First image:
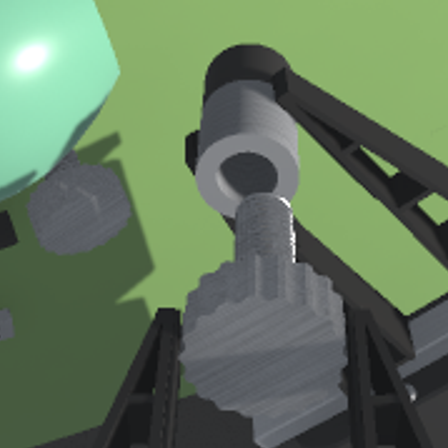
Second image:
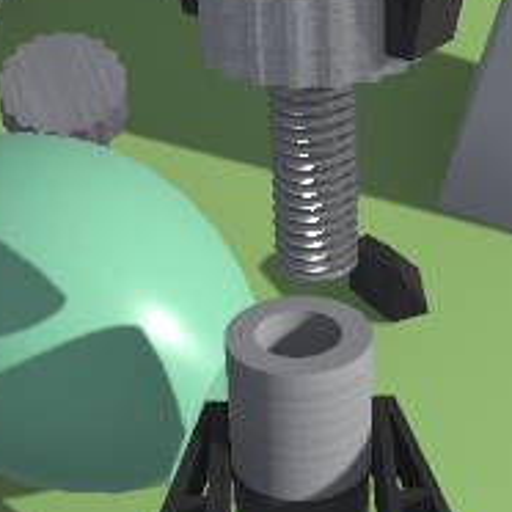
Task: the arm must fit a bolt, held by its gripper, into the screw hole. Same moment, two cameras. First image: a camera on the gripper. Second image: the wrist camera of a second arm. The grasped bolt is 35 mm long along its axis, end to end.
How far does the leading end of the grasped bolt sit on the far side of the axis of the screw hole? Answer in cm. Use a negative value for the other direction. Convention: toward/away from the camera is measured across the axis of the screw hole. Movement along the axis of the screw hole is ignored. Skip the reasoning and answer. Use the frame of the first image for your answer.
0.00
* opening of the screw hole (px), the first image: x=247, y=177
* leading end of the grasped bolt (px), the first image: x=264, y=214
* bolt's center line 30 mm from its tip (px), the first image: x=263, y=334
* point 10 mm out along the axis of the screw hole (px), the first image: x=246, y=211
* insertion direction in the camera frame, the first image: [0.04, -0.51, 0.86]
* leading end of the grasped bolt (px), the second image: x=316, y=261
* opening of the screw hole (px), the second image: x=298, y=333
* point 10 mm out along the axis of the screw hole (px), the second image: x=296, y=262
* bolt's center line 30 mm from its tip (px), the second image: x=310, y=15
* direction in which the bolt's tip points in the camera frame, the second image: [0.05, 0.90, 0.44]
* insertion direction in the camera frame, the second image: [0.04, 0.90, 0.44]
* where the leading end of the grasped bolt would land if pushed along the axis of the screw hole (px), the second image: x=318, y=341
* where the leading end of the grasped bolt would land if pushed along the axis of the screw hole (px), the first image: x=264, y=177
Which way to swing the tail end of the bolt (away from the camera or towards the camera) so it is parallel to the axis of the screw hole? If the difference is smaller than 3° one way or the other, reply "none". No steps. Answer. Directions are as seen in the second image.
none
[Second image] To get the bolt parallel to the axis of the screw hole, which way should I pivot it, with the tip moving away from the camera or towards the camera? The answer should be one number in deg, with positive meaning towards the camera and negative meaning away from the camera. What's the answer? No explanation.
0
